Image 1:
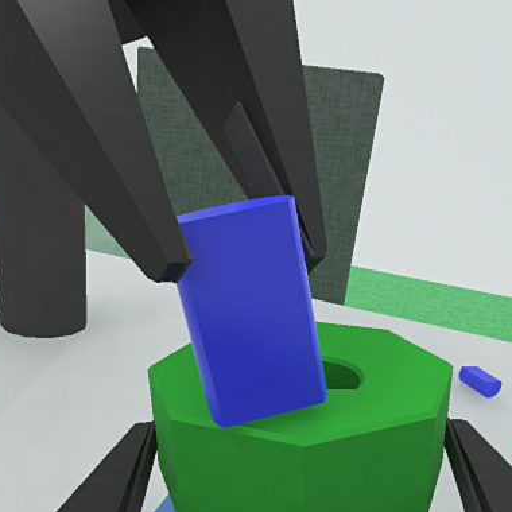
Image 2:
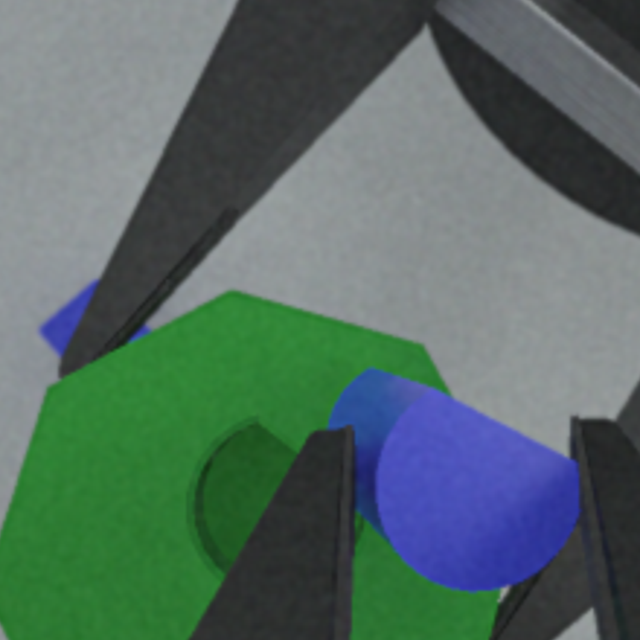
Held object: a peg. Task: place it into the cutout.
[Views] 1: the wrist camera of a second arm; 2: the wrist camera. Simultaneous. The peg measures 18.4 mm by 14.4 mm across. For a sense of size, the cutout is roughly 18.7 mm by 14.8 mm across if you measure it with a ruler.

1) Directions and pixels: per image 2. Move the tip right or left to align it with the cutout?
Left

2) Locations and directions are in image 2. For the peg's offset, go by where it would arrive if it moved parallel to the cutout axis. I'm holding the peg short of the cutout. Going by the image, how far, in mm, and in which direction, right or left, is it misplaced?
14 mm, right

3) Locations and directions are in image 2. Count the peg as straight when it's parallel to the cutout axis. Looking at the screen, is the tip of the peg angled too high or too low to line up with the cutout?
Too high

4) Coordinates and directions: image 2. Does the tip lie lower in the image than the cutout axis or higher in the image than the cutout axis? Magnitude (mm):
7 mm higher

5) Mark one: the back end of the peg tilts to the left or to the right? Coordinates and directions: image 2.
right

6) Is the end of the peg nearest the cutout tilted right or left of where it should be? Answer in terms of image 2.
left

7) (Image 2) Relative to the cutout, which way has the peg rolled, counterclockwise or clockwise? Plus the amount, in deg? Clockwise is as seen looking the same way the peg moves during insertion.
12° counterclockwise

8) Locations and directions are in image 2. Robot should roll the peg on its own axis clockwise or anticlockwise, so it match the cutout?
clockwise

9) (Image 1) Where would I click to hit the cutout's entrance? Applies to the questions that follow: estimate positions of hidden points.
(308, 375)

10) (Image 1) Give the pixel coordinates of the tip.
(268, 401)

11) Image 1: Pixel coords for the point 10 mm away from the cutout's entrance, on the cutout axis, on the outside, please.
(308, 322)

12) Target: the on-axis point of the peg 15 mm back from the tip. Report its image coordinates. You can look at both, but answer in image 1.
(248, 309)

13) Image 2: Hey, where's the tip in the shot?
(409, 441)

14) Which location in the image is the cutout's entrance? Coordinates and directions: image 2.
(280, 505)

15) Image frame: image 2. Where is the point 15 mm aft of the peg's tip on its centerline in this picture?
(442, 460)

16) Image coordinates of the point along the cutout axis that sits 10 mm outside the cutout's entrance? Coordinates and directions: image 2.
(278, 512)

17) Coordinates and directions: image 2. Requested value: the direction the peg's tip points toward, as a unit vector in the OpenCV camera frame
[-0.24, 0.00, 0.97]

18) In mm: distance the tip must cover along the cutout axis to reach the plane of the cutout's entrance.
2 mm

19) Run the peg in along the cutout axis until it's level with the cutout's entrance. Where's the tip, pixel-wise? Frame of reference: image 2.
(408, 441)

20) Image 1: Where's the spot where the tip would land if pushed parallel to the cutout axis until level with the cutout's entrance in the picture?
(268, 410)

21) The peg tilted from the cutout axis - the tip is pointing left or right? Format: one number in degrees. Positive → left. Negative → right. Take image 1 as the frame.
-10
